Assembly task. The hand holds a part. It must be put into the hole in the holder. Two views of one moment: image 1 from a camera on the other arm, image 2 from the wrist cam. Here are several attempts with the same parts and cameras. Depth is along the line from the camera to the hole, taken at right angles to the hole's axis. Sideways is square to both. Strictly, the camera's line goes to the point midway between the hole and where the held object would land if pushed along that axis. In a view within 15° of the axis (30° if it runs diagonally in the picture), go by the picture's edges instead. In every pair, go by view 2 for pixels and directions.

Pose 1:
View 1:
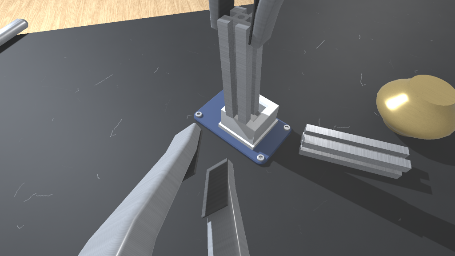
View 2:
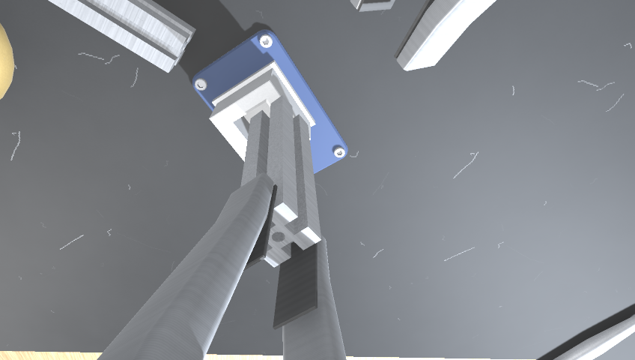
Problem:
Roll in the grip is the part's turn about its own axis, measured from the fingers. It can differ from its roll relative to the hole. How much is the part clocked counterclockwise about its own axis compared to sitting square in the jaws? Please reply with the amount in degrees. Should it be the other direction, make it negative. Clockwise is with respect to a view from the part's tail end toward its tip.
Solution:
0

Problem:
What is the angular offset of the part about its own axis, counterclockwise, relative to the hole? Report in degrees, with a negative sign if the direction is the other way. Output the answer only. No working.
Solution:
5

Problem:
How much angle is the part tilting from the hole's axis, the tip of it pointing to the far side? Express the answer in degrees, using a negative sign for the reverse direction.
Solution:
-2

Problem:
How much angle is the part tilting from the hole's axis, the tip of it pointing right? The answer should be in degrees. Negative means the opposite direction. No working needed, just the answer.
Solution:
-3

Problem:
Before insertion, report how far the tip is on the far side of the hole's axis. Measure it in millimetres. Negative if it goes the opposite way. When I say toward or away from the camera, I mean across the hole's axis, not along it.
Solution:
-7.5

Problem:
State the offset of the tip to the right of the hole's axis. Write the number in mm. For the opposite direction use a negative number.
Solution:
8.4
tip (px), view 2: [279, 121]
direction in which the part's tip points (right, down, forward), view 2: [-0.07, -0.57, 0.82]

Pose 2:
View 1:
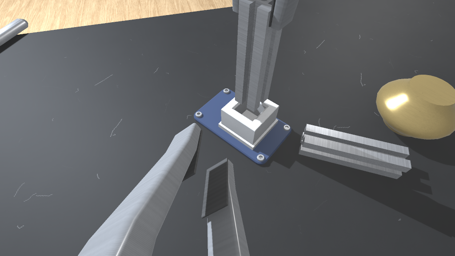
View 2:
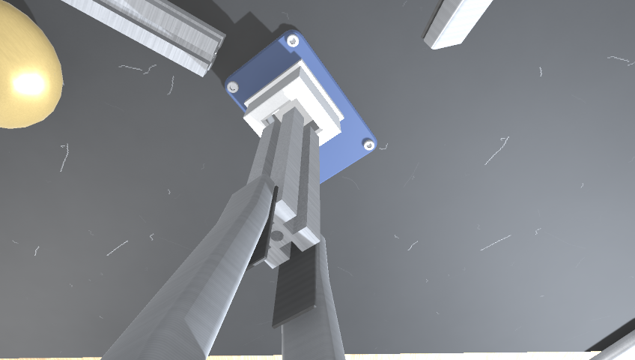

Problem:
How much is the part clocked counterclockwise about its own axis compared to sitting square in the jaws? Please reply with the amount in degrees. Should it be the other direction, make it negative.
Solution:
0

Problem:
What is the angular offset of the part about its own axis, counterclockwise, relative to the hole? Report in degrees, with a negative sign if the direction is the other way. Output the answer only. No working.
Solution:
0

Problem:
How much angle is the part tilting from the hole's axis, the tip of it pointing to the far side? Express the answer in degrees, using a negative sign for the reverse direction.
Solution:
0

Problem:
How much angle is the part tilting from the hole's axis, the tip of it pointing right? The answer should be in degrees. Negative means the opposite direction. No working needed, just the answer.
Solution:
0

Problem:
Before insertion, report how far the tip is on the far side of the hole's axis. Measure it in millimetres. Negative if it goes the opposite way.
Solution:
0.0

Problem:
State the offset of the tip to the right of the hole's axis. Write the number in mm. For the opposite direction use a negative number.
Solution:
0.0
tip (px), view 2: [291, 133]
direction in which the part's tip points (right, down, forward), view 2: [0.00, -0.50, 0.87]

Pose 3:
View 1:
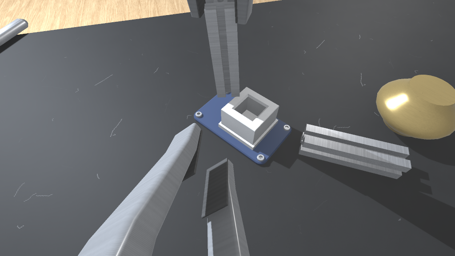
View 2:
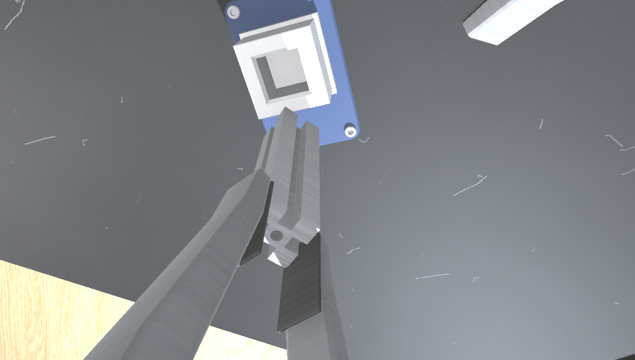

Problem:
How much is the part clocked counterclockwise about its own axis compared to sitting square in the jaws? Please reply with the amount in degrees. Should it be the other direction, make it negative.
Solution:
19

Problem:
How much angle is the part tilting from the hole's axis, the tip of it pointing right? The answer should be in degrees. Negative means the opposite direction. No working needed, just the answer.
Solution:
-5

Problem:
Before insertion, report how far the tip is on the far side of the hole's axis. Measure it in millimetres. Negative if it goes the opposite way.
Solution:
24.1

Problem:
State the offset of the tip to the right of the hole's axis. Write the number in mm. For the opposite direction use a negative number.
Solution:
15.2
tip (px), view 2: [291, 133]
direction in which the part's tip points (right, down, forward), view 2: [0.00, -0.50, 0.87]

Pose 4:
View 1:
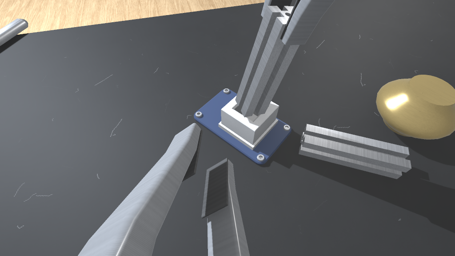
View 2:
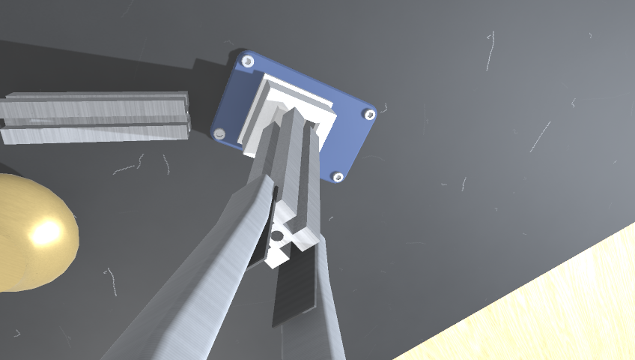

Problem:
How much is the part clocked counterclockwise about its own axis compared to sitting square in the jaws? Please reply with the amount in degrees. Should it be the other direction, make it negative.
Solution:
0

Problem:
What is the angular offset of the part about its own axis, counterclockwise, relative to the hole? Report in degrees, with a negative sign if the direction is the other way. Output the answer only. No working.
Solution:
-28

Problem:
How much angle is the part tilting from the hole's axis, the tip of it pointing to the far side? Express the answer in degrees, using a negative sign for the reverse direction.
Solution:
-1

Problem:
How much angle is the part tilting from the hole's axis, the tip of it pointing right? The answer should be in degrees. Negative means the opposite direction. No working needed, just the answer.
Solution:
12

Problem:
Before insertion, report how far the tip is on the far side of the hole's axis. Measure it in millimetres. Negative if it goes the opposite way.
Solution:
-1.6

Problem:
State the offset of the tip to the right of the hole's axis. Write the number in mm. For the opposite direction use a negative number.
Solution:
0.9
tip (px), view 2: [291, 133]
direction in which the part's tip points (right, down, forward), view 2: [0.00, -0.50, 0.87]

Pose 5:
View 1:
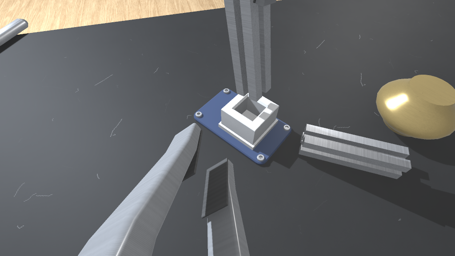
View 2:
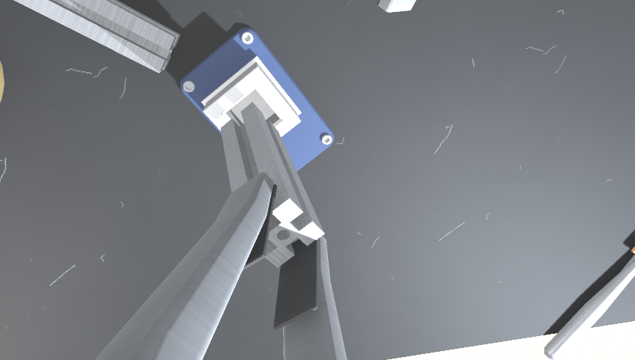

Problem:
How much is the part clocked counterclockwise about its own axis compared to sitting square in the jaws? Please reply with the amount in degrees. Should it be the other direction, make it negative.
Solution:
0

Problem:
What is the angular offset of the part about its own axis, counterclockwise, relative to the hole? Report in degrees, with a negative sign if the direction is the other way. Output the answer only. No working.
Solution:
0

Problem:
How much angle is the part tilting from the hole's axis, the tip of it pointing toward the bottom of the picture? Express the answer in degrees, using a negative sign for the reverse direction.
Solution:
-9

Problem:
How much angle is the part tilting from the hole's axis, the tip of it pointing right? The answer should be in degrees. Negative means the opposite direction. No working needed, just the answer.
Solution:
-6

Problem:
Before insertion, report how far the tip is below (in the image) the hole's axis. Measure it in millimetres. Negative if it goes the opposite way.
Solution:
1.8

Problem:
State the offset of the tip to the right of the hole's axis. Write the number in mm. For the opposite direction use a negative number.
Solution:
-2.0
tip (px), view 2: [249, 129]
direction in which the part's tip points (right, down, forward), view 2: [-0.27, -0.51, 0.82]
